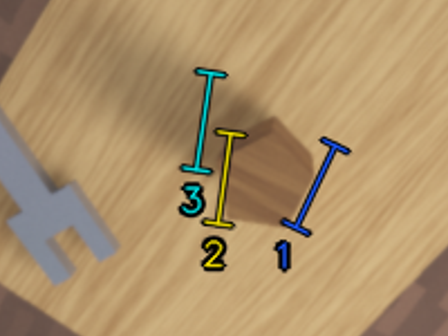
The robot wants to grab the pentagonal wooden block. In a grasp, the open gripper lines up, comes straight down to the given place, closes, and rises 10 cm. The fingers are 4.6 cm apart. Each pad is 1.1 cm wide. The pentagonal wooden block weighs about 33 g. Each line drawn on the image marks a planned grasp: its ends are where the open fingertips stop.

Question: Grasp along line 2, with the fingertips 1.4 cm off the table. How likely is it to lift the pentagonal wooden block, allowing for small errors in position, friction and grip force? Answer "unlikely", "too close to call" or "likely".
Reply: unlikely
